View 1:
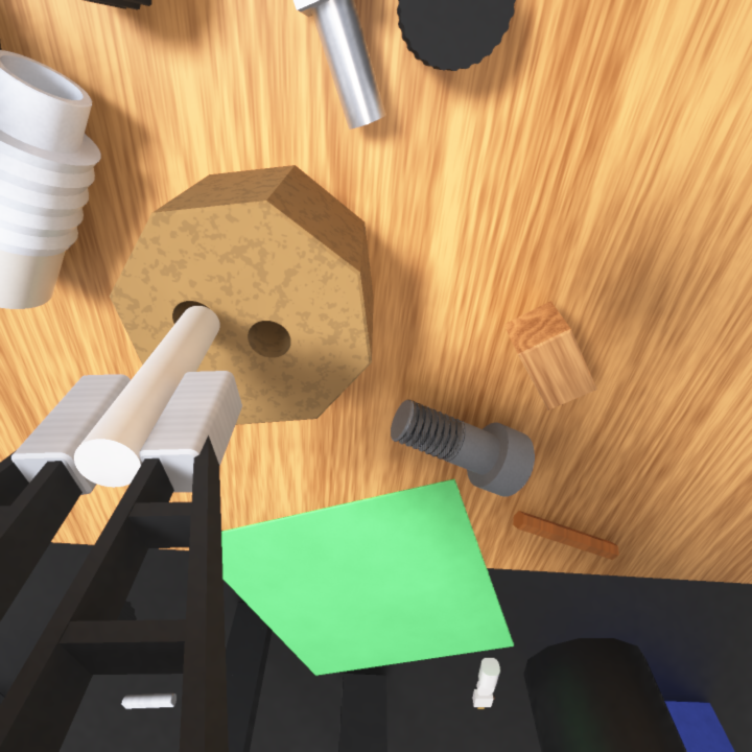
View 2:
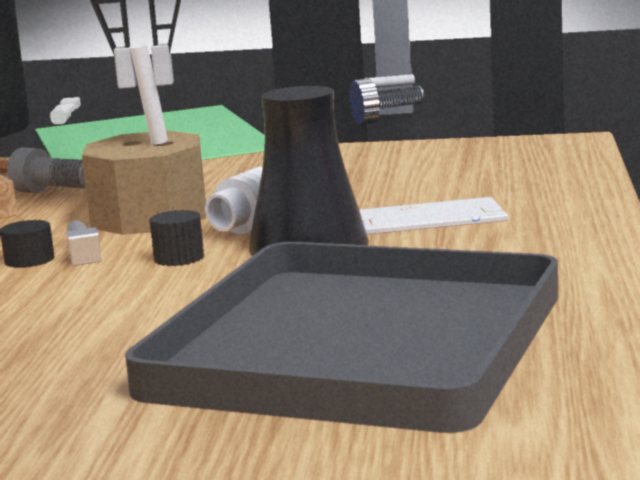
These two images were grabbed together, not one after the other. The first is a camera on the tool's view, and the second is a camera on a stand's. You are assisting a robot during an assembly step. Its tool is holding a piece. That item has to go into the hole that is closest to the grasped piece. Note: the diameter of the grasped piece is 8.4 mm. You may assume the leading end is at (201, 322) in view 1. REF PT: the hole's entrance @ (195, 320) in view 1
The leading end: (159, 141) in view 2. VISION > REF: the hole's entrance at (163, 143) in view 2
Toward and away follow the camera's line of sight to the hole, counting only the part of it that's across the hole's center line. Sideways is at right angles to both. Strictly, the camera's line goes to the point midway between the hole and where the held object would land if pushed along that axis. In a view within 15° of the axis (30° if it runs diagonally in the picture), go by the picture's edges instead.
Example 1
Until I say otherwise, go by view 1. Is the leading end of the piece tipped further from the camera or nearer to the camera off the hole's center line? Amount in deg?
7° further
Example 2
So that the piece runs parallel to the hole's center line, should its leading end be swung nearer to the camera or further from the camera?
nearer
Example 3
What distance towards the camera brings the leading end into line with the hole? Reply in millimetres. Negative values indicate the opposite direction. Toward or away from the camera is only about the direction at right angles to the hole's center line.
-1.3
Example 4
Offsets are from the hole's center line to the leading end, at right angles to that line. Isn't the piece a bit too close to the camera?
Yes
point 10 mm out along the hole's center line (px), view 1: (179, 342)
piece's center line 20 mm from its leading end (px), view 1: (174, 363)
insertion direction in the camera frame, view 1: [0.01, -0.57, 0.82]
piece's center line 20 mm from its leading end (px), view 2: (151, 103)
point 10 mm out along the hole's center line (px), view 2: (161, 123)
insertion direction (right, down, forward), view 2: [0.07, 0.95, 0.29]
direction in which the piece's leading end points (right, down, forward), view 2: [0.16, 0.91, 0.37]
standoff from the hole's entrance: 1.3 mm
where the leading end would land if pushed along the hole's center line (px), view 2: (159, 143)
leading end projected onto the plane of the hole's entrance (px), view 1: (202, 320)
